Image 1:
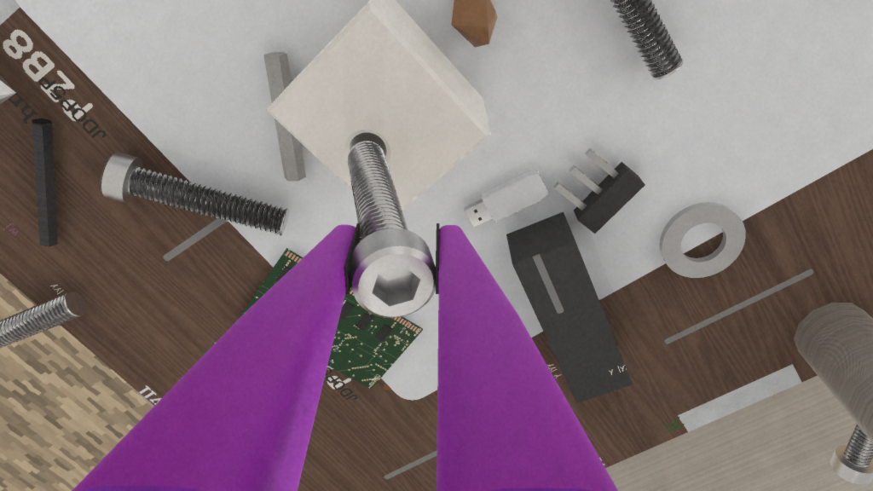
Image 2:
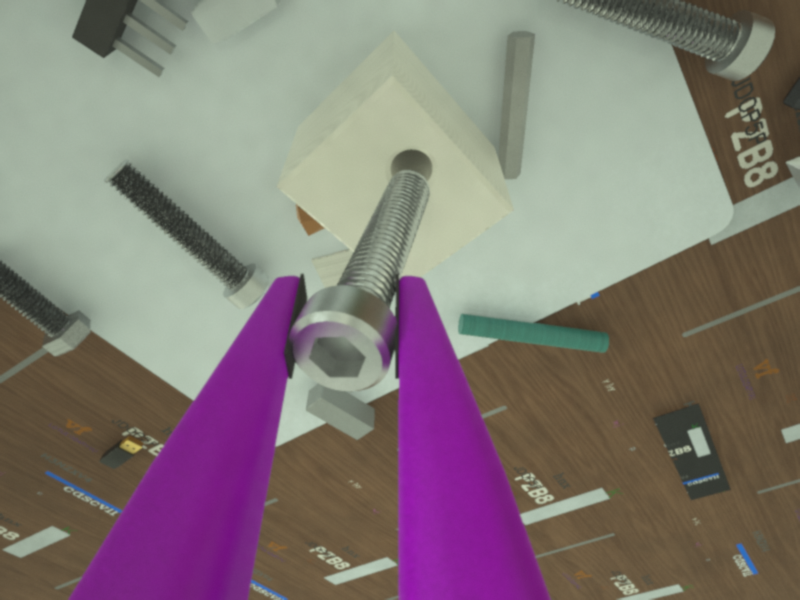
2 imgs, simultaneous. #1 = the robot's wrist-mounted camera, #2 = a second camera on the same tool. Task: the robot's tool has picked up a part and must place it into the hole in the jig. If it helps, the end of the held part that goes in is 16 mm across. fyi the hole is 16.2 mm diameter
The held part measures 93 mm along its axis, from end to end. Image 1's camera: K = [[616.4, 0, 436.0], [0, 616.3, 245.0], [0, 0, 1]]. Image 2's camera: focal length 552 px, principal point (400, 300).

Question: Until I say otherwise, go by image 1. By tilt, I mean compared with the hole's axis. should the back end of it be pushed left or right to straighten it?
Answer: left
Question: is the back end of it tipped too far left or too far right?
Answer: right
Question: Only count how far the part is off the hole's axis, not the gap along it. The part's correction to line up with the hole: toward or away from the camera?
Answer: Away
